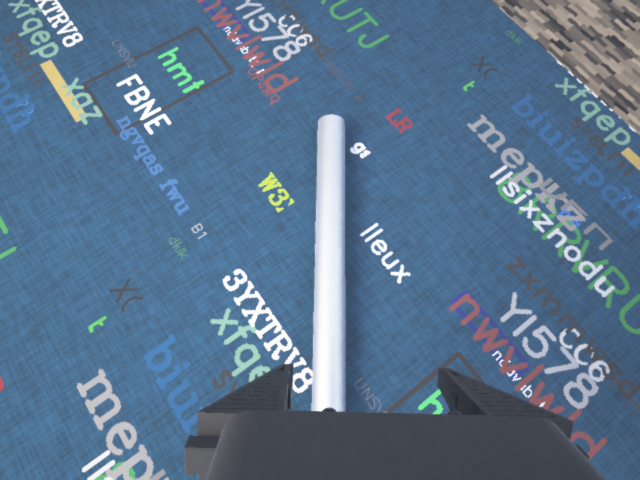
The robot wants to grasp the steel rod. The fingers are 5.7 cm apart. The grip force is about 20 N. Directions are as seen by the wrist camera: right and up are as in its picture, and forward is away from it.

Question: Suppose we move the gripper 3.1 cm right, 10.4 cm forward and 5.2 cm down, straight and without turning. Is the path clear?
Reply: No

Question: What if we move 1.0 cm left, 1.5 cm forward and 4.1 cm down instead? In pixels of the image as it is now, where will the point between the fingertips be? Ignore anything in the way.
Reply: (338, 458)

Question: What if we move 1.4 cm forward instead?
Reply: (362, 363)

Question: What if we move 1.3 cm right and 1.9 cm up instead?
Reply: (400, 325)

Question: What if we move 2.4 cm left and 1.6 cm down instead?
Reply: (304, 414)

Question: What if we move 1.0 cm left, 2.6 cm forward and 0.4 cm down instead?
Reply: (338, 364)

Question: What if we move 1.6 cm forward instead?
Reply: (361, 362)

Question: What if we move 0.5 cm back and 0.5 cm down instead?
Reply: (367, 392)
